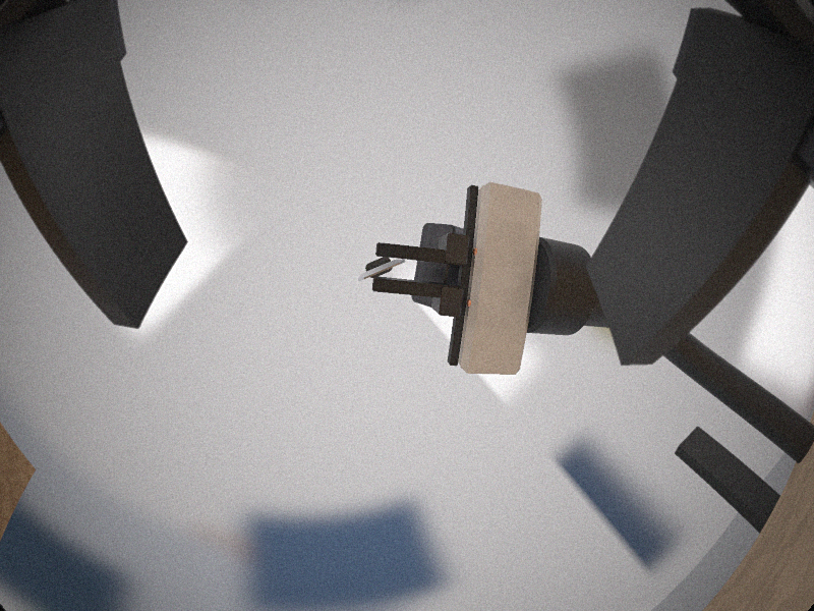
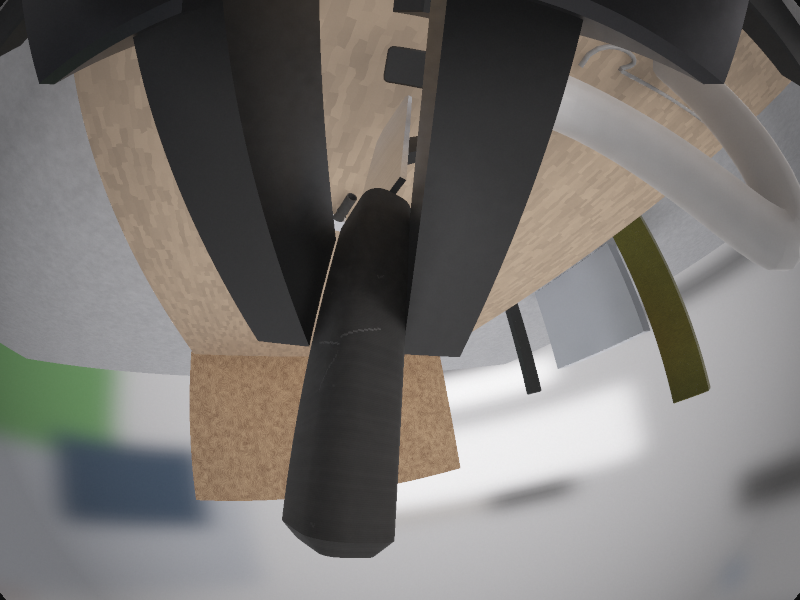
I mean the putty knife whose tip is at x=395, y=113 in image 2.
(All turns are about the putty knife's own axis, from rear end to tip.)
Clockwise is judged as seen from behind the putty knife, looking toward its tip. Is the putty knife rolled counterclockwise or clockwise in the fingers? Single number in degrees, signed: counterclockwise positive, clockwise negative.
-29

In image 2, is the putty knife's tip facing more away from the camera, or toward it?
Away

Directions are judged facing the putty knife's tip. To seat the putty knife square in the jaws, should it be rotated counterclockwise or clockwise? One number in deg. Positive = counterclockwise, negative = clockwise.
-29

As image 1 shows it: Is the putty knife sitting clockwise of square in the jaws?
No

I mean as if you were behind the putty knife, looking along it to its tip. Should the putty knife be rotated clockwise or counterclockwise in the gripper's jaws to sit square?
Counterclockwise
